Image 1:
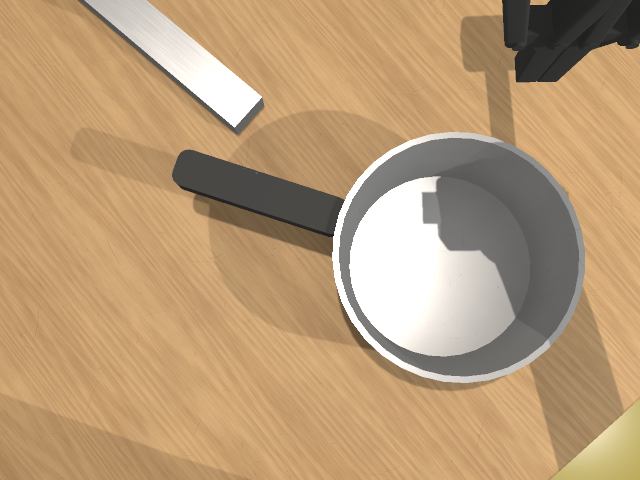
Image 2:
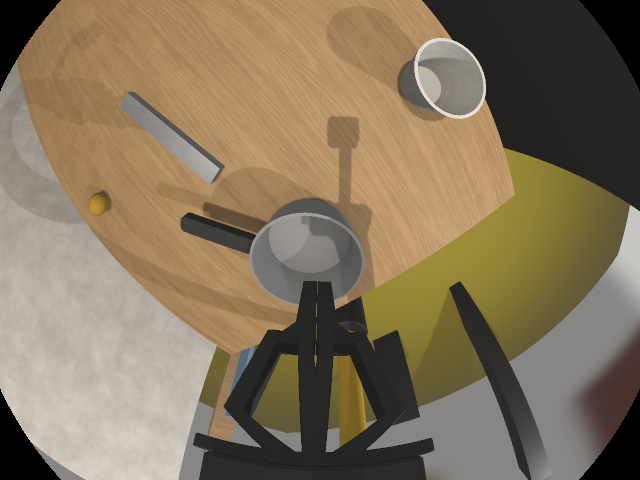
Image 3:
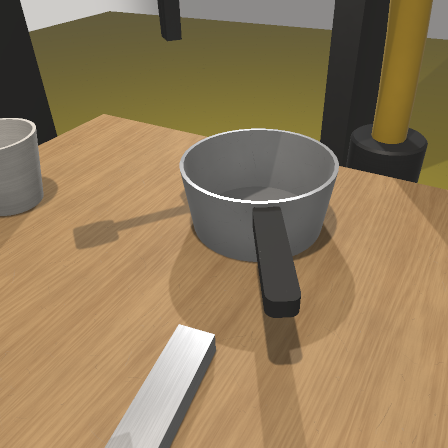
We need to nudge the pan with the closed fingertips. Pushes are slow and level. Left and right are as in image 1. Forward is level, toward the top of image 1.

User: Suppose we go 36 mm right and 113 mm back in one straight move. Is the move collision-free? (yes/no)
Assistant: yes
